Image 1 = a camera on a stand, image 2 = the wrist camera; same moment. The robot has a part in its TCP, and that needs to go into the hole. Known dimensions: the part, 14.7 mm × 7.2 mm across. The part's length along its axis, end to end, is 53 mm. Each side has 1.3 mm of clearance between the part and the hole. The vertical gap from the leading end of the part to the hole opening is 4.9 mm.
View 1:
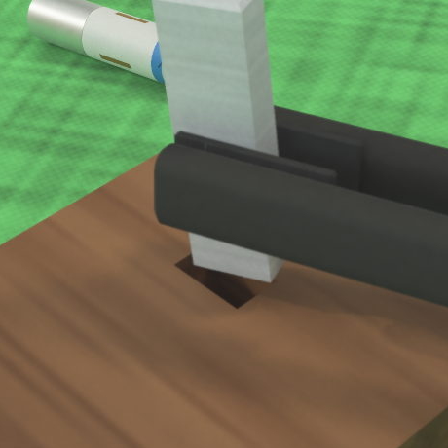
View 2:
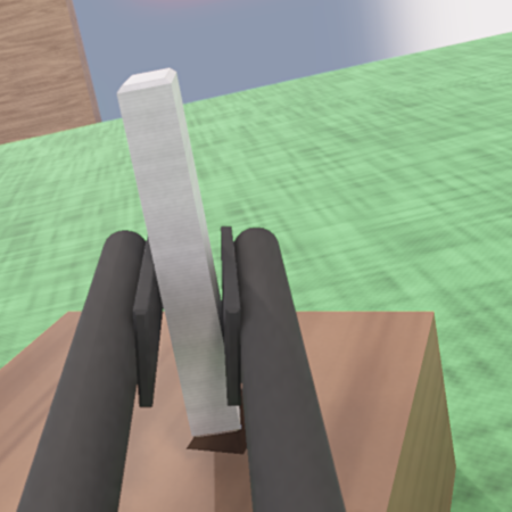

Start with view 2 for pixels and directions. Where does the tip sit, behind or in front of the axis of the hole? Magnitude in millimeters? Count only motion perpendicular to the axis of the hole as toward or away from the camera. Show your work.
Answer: View 2: tip at (216, 409), hole at (233, 418)
View 1: tip at (241, 264), hole at (225, 272)
Let g be the gap along the axis, d the offset away from view 2's camera, and s the offset to the right in view 2
s ≈ -2.4 mm
In view 2 it looks 1.8 mm out along the axis: 0.84 g + 0.54 d + 0.01 s = 1.8
In view 1 it looks 2.9 mm across the axis (right is positive): -0.91 d + 0.42 s = 2.9
Solving: g = 4.9 mm, d = -4.3 mm
Answer: 4.3 mm in front
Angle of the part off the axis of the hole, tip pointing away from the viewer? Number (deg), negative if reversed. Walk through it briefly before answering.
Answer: Tip at (216, 409)
50 mm back along its center line: (151, 95)
If it were straight, that would be at (145, 97)
The difference has a component of 0.6 px away from the viewer
At about 0.89 px/mm, that's 0.6 / 0.89 = 0.7 mm
Its back end leans asin(0.7 / 50) = 1° that way, so its tip points toward the viewer
Answer: -1
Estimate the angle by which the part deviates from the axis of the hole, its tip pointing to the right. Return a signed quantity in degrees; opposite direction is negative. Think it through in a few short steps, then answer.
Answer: Tip at (216, 409)
50 mm back along its center line: (151, 95)
If it were straight, that would be at (145, 97)
The difference has a component of 6.2 px to the right
At about 7.13 px/mm, that's 6.2 / 7.13 = 0.9 mm
Its back end leans asin(0.9 / 50) = 1° that way, so its tip points to the left
Answer: -1
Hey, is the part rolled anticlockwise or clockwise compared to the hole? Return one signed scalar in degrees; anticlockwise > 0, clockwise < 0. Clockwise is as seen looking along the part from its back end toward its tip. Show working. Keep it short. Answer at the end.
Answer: Across its tip, its midline runs from (198, 412) to (234, 406)
Matched to the hole, that would run from (200, 408) to (233, 410)
So it's rolled about 23° anticlockwise
Answer: 23
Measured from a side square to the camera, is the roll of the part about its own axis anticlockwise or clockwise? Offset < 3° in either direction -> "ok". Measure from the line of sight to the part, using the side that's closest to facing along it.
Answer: clockwise
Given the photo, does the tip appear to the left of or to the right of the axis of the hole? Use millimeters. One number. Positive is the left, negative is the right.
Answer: 2.4
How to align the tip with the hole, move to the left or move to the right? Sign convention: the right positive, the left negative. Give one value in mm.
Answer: 2.4
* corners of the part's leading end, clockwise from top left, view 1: (214, 246), (282, 262), (268, 282), (200, 266)
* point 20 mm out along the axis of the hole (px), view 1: (213, 183)
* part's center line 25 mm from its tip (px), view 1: (226, 145)
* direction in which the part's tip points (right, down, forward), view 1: [0.09, 0.76, 0.65]
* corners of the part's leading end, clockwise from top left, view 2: (199, 390), (233, 385), (236, 430), (198, 436)
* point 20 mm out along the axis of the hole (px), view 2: (209, 307)
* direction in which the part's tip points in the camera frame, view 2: [0.19, 0.96, 0.22]
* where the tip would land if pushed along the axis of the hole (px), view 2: (222, 436)
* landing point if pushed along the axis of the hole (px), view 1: (243, 285)
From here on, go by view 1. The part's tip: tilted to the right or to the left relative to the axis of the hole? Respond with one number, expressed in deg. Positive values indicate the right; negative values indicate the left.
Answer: 0
